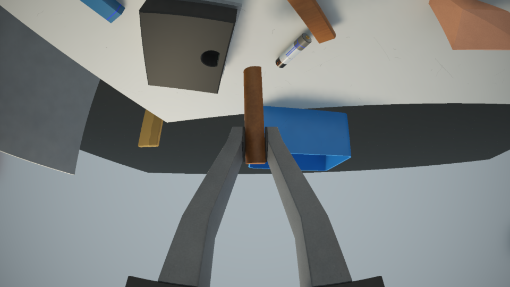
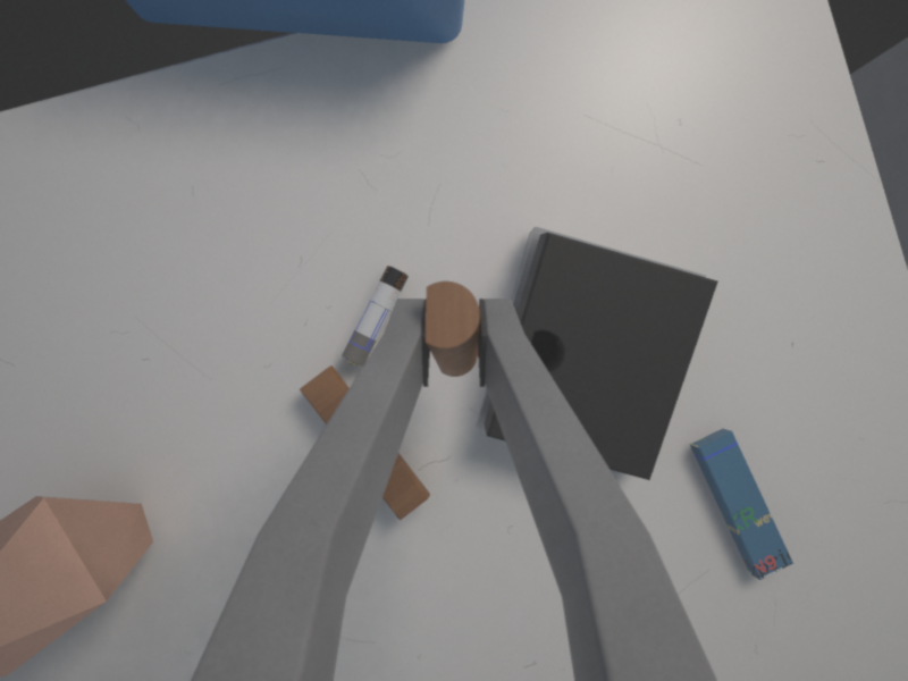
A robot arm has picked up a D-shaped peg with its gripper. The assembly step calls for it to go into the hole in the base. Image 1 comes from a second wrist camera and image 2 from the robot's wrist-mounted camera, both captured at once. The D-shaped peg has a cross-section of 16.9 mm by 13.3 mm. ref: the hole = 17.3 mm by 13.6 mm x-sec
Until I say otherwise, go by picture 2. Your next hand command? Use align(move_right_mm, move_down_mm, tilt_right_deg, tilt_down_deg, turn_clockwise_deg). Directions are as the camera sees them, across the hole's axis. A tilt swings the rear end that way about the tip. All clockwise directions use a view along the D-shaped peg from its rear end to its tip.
align(34.1, 1.8, 2, 17, 16)

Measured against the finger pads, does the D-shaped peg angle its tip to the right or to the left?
Right

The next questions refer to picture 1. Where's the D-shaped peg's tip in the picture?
(254,71)

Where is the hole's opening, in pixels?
(211,58)

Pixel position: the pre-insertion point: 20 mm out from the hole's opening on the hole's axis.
(208,76)

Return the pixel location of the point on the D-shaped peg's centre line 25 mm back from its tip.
(255,102)

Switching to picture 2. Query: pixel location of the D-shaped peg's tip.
(454,354)

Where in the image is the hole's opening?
(541,353)

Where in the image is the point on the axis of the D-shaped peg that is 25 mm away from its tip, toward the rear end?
(452,343)

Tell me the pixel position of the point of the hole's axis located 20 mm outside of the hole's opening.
(550,361)

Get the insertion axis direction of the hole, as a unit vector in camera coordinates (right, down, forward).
[0.00, -0.14, 0.99]

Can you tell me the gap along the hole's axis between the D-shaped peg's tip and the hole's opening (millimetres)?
13.5 mm

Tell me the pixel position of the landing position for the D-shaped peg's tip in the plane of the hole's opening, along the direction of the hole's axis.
(454,348)

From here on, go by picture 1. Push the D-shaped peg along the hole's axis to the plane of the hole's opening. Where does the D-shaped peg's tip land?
(254,59)

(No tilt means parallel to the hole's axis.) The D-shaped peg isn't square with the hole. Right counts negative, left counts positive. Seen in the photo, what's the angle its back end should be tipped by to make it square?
4°

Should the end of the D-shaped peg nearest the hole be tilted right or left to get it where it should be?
right
